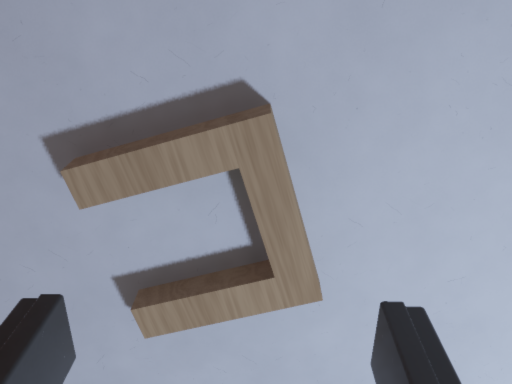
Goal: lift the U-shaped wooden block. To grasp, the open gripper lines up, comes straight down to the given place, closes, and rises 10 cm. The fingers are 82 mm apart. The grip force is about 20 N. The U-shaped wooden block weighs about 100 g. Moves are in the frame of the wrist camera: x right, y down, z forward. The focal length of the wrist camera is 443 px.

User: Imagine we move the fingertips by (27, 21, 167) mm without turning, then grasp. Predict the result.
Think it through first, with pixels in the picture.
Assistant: Open fingertips: (220, 281) and (347, 284)
Their height above the table: 12 mm
Way in: a finger hits the U-shaped wooden block at (210, 291).
Answer: A finger hits the U-shaped wooden block on the way in.

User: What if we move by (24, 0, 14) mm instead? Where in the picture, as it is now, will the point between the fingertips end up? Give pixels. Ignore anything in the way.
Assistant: (305, 316)
